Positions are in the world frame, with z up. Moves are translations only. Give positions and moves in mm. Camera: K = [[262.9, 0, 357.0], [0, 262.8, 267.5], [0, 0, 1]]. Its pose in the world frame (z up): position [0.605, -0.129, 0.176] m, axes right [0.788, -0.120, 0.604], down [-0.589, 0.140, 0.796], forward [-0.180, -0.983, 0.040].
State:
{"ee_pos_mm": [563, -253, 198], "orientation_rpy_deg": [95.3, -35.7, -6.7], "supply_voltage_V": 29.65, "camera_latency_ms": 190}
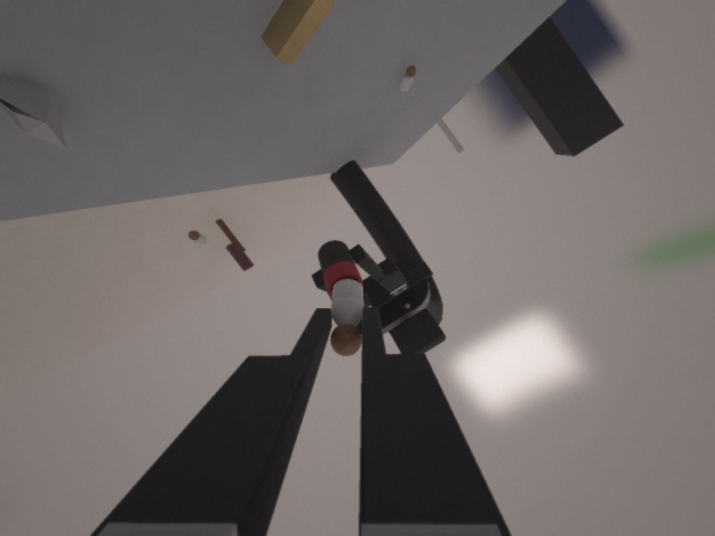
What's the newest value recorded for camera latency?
190 ms
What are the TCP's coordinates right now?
[563, -253, 198]
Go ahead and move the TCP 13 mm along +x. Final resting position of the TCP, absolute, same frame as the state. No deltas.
[576, -253, 198]
